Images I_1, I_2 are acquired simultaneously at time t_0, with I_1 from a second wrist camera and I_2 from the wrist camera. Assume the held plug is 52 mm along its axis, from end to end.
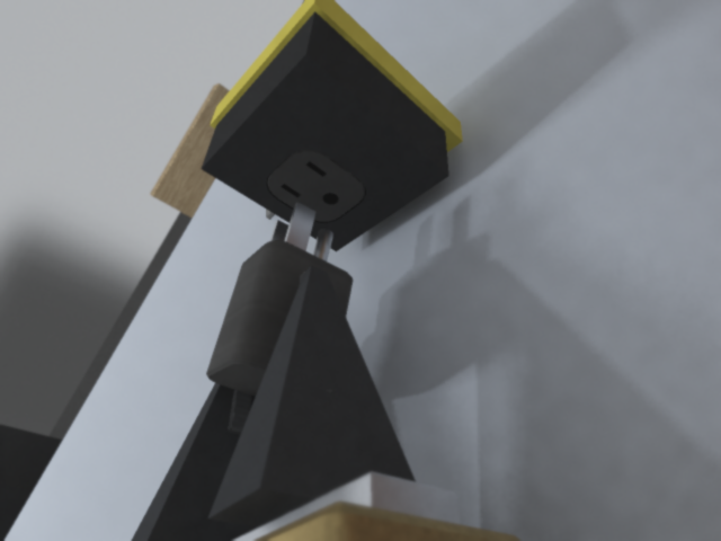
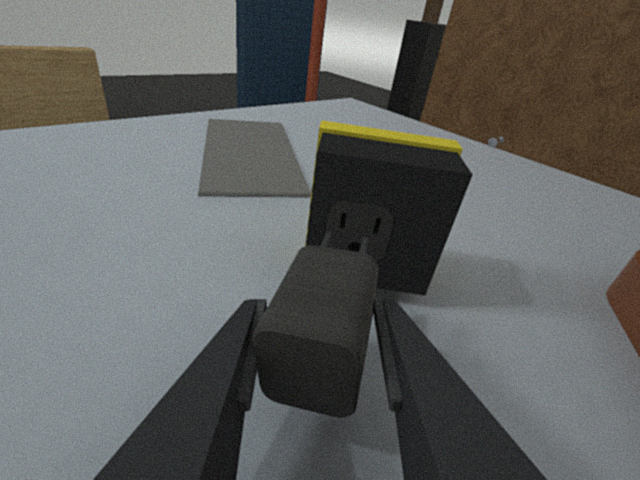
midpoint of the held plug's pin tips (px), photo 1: (310, 223)
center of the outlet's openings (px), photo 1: (316, 189)
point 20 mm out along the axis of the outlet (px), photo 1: (309, 237)
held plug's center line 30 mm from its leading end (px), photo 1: (287, 310)
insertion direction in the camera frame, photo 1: [0.04, -0.80, 0.60]
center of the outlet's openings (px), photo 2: (357, 234)
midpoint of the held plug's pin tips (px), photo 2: (346, 254)
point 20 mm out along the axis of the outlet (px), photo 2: (357, 267)
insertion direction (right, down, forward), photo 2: [0.09, -0.55, 0.83]
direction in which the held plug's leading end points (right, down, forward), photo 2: [0.25, -0.52, 0.82]
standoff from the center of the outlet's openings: 11.0 mm
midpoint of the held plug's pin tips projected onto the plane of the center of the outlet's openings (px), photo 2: (347, 237)
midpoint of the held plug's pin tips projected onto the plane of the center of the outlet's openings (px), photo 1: (313, 198)
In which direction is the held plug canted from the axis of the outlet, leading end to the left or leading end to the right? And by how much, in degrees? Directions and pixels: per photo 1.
right, 5°
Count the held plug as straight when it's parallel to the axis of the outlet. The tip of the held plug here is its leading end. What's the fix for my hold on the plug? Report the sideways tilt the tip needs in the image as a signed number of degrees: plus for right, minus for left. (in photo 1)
-5°
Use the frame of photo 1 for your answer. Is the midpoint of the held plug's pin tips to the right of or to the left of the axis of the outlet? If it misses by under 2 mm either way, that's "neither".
neither
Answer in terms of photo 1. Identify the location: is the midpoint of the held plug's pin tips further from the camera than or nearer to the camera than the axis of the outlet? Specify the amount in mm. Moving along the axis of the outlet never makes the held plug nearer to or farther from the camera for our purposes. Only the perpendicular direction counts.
further, 4.1 mm
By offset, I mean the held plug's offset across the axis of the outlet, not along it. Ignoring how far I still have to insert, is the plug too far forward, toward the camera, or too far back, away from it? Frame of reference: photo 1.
It's too far back.
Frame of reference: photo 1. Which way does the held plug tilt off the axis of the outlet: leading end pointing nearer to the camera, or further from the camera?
nearer
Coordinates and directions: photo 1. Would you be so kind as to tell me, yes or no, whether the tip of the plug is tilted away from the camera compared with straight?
No
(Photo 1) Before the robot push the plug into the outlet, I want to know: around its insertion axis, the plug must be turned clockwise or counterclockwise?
Clockwise
